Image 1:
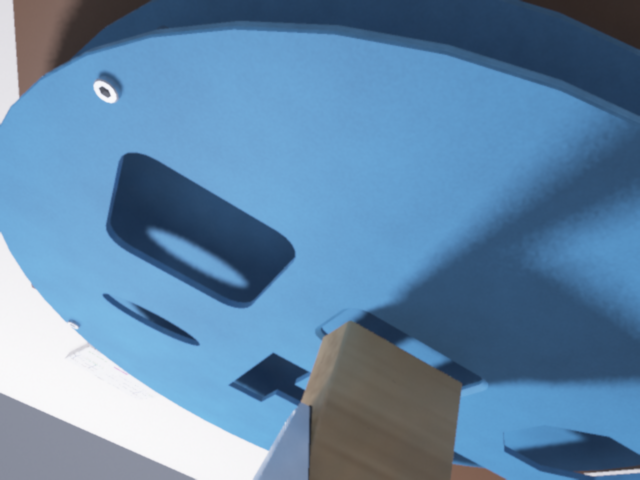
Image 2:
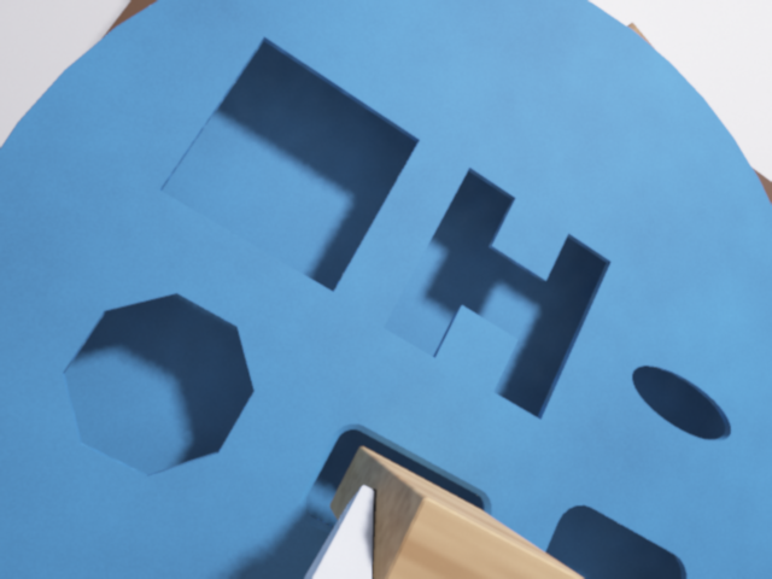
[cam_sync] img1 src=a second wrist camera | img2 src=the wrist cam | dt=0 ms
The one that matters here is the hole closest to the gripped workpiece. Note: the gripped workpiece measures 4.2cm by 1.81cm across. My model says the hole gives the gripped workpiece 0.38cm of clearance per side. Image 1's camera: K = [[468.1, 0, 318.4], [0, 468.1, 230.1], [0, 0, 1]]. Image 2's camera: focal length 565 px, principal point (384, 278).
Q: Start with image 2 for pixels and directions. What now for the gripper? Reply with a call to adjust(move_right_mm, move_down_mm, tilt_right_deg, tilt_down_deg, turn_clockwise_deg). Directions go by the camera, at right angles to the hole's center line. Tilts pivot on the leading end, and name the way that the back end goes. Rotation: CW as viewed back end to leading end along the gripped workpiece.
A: adjust(-2.1, -0.5, 0, 0, 0)

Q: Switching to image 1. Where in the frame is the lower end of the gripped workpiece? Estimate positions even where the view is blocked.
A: (391, 359)

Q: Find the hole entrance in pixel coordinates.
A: (398, 358)

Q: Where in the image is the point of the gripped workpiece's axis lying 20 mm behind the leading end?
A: (377, 421)

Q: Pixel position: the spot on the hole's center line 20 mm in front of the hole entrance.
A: (385, 420)

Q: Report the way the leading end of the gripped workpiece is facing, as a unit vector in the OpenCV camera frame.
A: [0.30, -0.72, 0.62]

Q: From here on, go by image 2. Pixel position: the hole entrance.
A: (400, 507)

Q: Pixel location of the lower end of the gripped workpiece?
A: (408, 509)

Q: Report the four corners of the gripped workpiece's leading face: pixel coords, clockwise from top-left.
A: (360, 447), (482, 512), (456, 570), (330, 506)

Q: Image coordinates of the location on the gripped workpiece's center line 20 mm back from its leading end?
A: (434, 532)

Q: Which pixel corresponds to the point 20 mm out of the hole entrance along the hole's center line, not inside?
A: (424, 529)

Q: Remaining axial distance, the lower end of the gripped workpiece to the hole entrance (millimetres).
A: 1 mm

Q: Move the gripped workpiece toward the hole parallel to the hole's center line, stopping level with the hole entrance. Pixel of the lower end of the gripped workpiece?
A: (407, 508)

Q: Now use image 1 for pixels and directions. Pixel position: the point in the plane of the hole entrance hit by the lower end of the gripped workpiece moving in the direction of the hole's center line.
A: (392, 356)
